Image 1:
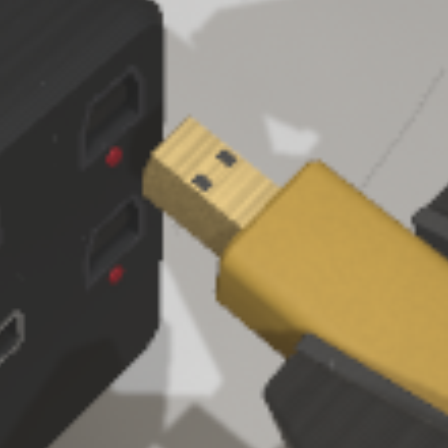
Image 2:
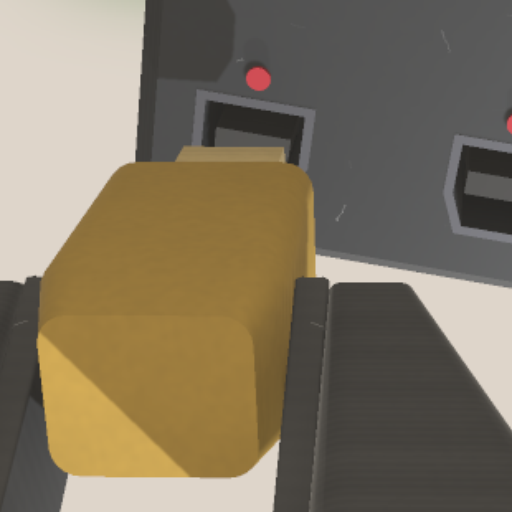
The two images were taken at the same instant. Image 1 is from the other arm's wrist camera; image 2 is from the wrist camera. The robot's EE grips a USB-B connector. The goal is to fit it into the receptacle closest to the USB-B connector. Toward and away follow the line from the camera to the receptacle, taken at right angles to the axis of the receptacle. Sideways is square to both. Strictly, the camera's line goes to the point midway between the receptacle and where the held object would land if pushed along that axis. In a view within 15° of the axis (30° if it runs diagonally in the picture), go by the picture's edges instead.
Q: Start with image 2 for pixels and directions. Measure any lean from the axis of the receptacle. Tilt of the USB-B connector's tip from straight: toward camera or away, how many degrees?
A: Away, 10°

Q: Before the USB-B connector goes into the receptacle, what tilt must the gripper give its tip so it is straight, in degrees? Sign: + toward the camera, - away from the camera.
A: +10°

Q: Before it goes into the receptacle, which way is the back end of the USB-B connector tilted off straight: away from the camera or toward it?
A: The back end is tilted 10° toward the camera.

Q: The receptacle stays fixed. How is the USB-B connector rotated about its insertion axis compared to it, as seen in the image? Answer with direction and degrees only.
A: counterclockwise 10 degrees

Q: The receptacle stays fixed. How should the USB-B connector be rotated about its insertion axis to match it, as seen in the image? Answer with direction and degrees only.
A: clockwise 10 degrees
